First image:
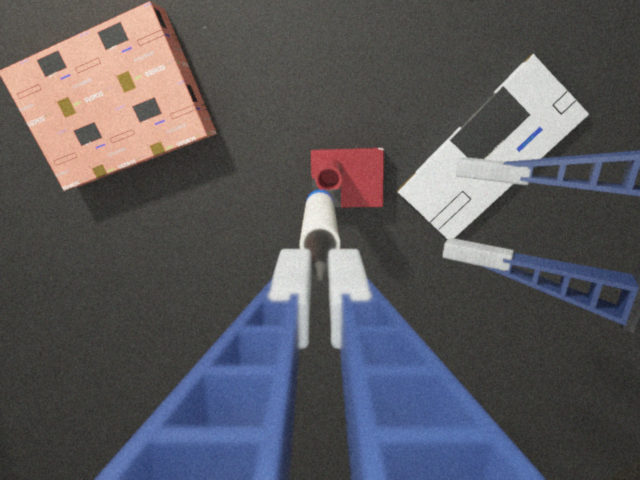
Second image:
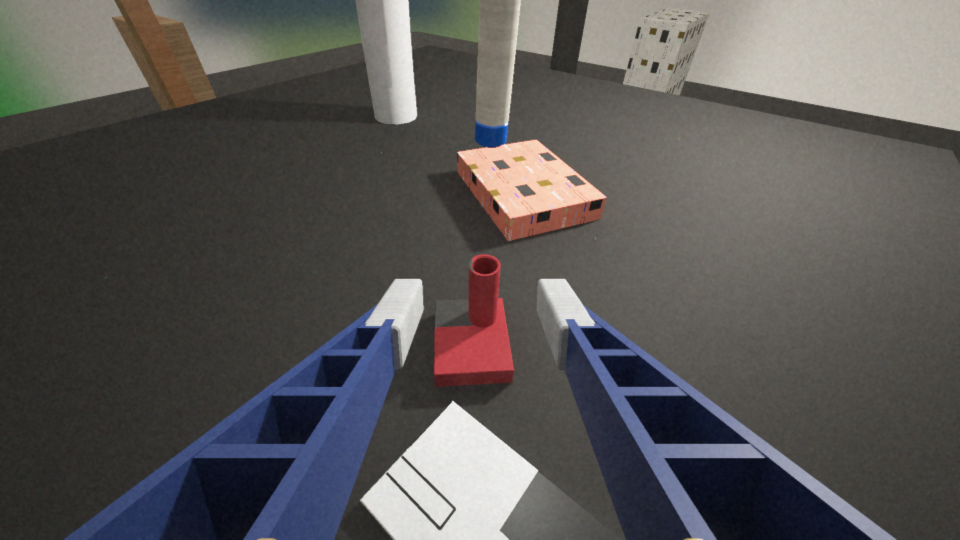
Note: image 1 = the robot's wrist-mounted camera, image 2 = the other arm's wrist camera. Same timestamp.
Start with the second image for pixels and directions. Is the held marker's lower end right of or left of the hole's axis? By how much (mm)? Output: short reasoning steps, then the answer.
Leading end at (490, 141), hole at (484, 264)
Gap along the axis ≈ 79.0 mm
Pushed straight in, it lands at (485, 263)
Its miss has a component of 1.1 px right
Scale that way ≈ 1.59 px/mm
Offset = 1.1 / 1.59 = 0.7 mm
So: right, 0.7 mm

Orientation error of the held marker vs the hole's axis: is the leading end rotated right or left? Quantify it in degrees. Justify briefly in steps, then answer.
Leading end at (490, 141)
50 mm back along its center line: (498, 18)
If it were straight, that would be at (495, 16)
The difference has a component of 3.6 px right
At about 2.59 px/mm, that's 3.6 / 2.59 = 1.4 mm
Its rear end leans asin(1.4 / 50) = 2° that way, so its leading end points left
So: left, 2 degrees

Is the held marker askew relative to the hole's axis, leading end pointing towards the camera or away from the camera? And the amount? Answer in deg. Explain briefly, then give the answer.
If it were straight, the held marker would be seen about 67° from end-on
It's seen about 63° from end-on
Its rear end leans 67 - 63 = 4° towards the camera, so its leading end points away from the camera
So: away, 4 degrees
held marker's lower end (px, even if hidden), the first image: (319, 202)
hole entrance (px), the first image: (328, 179)
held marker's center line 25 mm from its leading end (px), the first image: (319, 213)
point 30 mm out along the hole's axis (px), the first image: (326, 187)
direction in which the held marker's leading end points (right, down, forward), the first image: [0.00, -0.30, 0.95]
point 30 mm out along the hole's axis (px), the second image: (485, 225)
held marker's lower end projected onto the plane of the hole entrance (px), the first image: (327, 178)
